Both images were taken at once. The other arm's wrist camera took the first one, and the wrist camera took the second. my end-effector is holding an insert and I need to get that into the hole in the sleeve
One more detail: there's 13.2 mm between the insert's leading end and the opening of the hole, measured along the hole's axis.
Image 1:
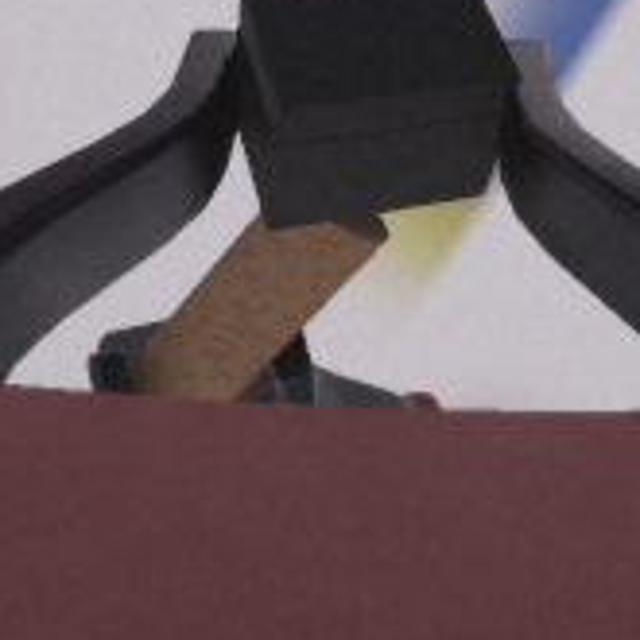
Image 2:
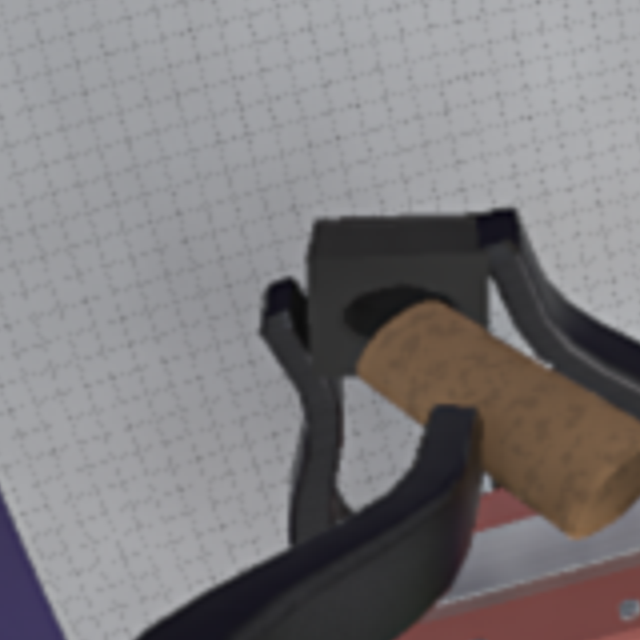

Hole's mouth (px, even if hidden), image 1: (356, 152)
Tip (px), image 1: (343, 203)
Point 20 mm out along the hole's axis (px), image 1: (340, 236)
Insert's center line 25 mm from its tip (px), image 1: (255, 300)
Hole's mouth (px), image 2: (399, 316)
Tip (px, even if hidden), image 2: (399, 340)
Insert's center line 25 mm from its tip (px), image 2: (487, 399)
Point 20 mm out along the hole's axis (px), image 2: (399, 364)
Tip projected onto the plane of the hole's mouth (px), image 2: (399, 310)
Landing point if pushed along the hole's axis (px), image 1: (353, 146)
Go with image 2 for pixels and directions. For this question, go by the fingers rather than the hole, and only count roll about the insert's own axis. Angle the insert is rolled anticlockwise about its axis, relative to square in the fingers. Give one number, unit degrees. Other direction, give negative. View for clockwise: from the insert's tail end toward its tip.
26.8
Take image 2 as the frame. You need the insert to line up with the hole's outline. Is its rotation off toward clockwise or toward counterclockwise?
It's off toward counterclockwise.
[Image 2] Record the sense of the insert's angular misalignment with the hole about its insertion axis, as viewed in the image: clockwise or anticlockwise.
anticlockwise
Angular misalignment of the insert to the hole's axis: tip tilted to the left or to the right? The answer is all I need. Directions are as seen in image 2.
Left
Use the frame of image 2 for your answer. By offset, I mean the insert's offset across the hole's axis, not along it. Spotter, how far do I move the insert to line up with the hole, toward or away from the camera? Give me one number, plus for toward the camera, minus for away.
-1 mm
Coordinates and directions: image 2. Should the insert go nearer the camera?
No
